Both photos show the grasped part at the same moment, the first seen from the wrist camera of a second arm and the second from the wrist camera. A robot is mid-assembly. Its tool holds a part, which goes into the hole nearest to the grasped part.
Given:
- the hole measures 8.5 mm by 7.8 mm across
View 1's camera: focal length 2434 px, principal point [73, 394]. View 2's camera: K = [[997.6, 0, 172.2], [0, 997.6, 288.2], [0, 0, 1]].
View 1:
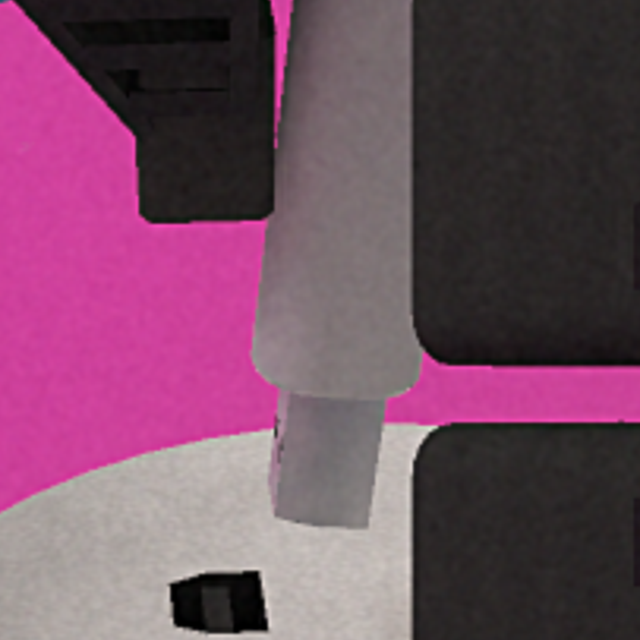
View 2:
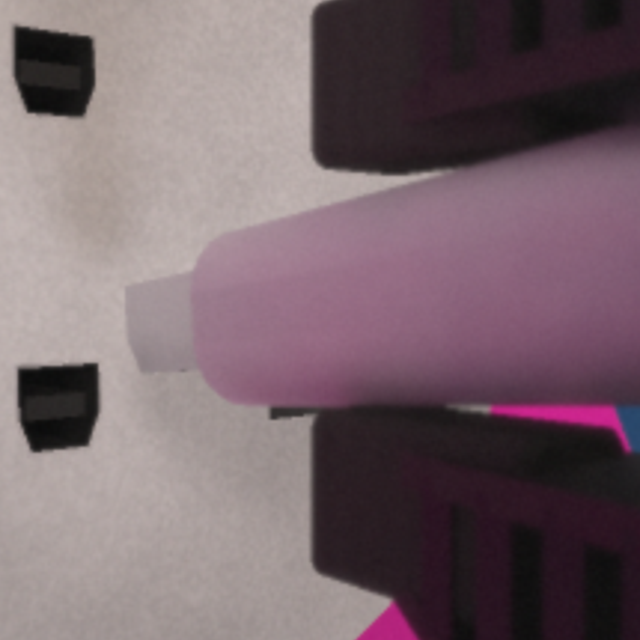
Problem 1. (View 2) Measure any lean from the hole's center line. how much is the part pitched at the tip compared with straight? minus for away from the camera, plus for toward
-5°
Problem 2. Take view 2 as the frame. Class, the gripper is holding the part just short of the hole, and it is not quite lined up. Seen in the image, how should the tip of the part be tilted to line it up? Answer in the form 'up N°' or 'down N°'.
up 5°
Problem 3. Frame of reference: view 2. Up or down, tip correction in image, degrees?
Up 5°
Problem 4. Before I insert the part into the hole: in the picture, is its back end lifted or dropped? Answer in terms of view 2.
Lifted
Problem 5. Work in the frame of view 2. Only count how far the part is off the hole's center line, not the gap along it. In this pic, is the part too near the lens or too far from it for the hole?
Too far
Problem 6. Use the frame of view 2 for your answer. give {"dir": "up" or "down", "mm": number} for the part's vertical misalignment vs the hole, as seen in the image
{"dir": "up", "mm": 8.1}
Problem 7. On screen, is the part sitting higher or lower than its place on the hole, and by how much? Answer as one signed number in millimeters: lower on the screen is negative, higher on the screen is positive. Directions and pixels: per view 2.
+8.1 mm
